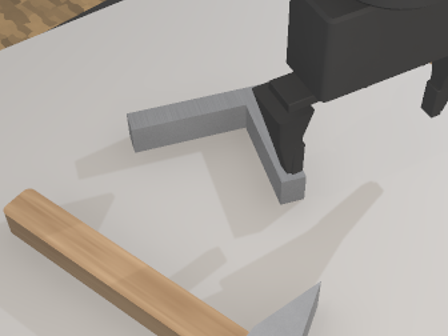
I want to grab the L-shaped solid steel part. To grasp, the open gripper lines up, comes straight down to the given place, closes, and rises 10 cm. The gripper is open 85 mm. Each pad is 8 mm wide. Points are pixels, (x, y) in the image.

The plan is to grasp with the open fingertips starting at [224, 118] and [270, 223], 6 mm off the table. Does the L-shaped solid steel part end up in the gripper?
No
